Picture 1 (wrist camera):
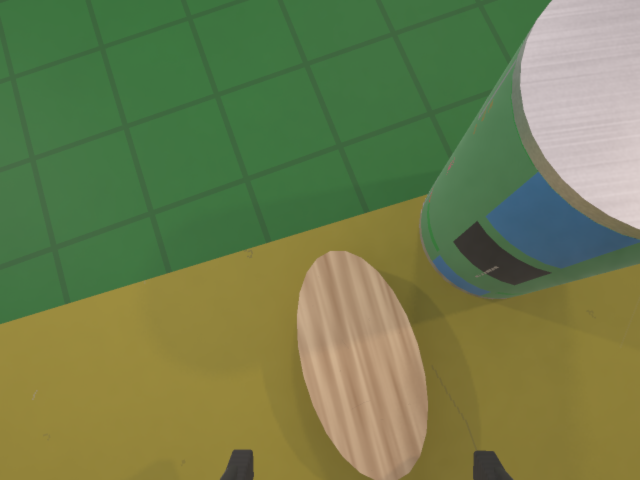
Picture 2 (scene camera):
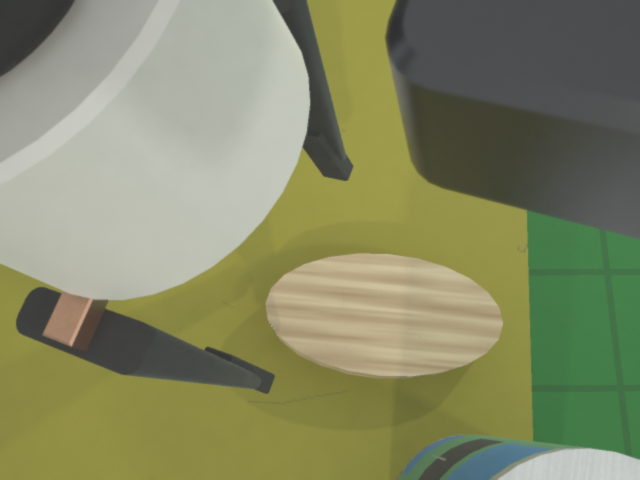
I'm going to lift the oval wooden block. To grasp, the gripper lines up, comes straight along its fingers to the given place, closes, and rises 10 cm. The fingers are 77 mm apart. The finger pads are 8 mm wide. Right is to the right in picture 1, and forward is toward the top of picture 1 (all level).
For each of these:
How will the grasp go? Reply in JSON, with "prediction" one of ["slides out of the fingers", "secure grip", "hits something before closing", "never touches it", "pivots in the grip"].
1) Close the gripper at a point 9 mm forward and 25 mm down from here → {"prediction": "secure grip"}
